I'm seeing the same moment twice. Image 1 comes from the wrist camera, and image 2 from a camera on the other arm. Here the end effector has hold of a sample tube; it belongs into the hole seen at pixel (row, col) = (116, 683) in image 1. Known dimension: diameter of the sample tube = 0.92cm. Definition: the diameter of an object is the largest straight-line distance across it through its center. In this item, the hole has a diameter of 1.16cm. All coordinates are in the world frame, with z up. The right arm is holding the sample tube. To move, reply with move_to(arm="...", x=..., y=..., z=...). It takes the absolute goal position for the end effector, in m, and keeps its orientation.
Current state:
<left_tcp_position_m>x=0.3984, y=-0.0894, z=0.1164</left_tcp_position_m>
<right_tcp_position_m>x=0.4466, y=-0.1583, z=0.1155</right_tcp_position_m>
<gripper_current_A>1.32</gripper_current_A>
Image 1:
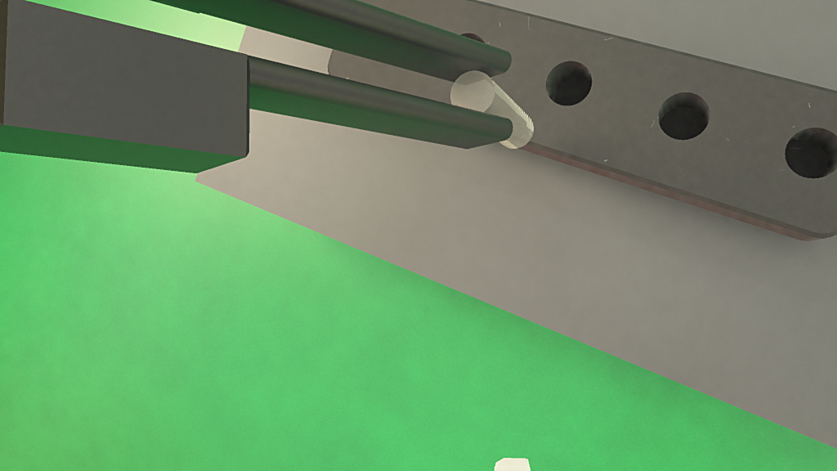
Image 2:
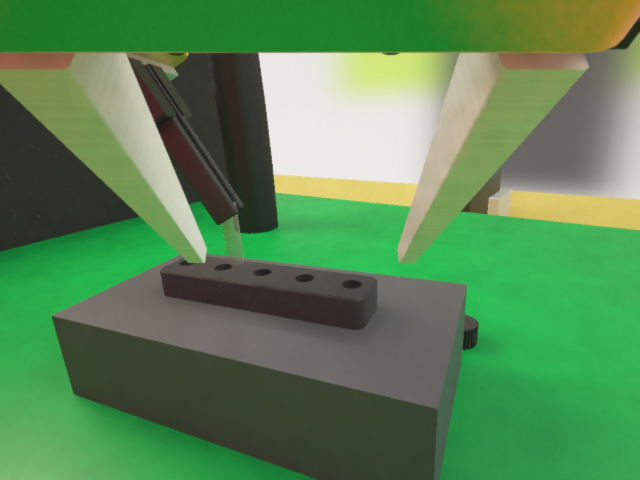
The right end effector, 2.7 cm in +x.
move_to(arm="right", x=0.4736, y=-0.1583, z=0.1155)
